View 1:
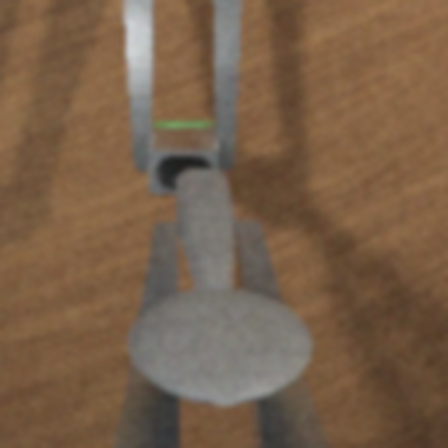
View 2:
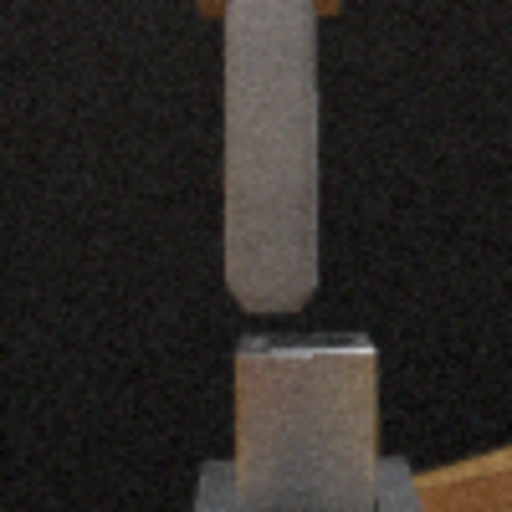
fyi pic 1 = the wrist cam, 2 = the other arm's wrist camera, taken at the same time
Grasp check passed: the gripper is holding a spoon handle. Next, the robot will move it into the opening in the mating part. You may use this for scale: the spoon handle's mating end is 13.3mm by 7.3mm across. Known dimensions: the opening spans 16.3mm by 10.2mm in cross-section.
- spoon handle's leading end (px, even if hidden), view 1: (201, 178)
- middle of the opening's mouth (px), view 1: (184, 172)
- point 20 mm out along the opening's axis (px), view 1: (184, 191)
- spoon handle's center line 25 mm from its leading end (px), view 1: (204, 203)
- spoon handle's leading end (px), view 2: (272, 310)
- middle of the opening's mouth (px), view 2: (304, 342)
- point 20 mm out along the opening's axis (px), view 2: (303, 210)
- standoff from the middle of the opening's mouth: 4.8 mm
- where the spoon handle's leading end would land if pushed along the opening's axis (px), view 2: (272, 342)
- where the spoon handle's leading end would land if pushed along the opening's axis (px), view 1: (201, 174)

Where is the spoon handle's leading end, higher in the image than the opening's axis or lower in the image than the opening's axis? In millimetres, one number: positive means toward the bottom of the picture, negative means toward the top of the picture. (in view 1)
0.6

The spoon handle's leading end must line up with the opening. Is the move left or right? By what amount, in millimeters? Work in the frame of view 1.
4.7 mm left

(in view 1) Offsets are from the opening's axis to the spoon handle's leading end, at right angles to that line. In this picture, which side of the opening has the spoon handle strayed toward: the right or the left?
It has strayed toward the right.
